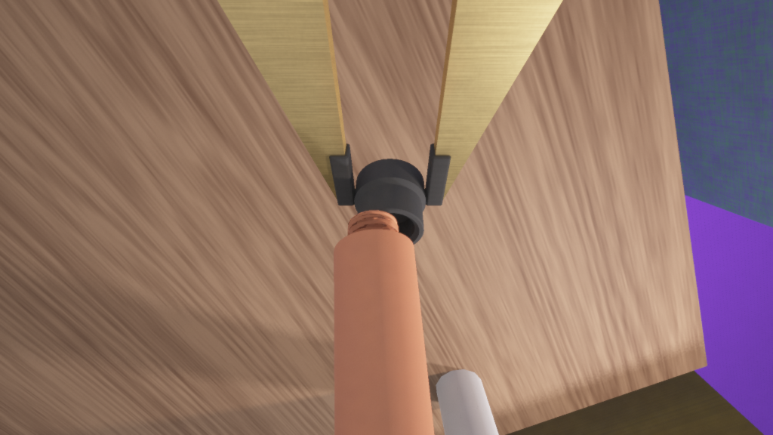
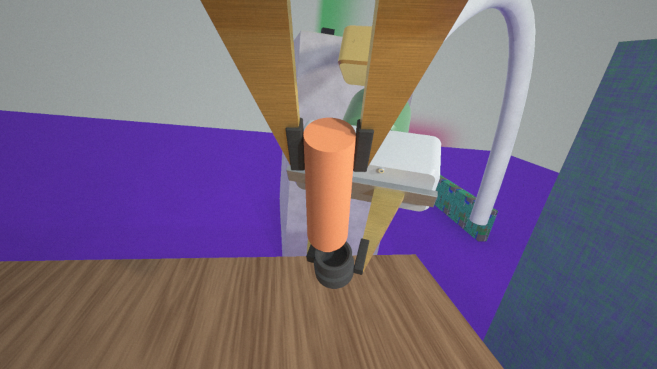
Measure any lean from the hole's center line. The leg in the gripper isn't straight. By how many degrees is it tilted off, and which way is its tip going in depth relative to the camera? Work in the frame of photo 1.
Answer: 4°, tip toward the camera
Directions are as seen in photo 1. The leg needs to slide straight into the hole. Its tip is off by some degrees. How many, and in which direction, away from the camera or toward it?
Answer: 4 degrees, toward the camera.
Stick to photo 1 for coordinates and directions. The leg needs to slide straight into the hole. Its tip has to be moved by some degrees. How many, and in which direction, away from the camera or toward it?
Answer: 4 degrees, away from the camera.
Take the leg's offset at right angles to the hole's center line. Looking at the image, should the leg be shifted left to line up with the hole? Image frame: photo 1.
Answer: No
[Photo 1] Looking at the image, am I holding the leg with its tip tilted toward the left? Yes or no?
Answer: Yes
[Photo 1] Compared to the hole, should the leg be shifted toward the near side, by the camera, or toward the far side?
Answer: Toward the far side, 5.7 mm.
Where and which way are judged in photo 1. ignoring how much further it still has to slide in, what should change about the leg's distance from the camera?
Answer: make it farther
